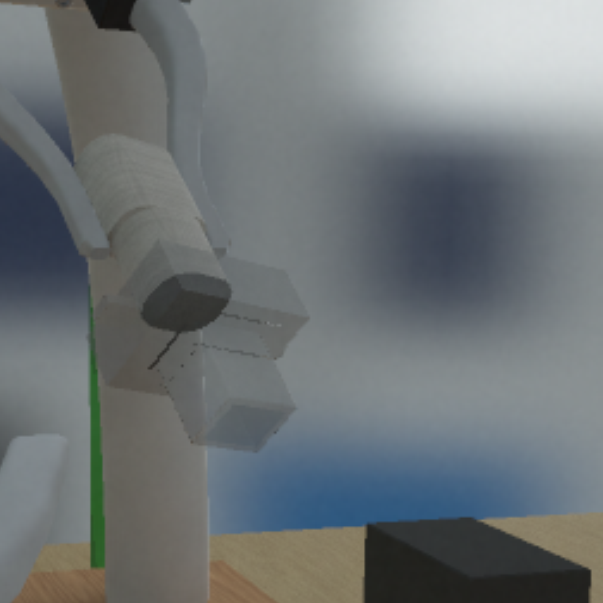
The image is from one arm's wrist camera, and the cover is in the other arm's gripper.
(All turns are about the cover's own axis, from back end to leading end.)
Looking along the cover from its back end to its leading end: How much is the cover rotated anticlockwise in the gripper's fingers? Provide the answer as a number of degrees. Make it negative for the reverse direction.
15.2

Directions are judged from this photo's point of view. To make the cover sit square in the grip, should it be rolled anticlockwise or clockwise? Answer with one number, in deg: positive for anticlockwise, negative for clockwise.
15.2

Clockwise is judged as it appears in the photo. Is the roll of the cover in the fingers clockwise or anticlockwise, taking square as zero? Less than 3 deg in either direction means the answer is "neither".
clockwise

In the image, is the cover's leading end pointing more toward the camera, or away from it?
toward
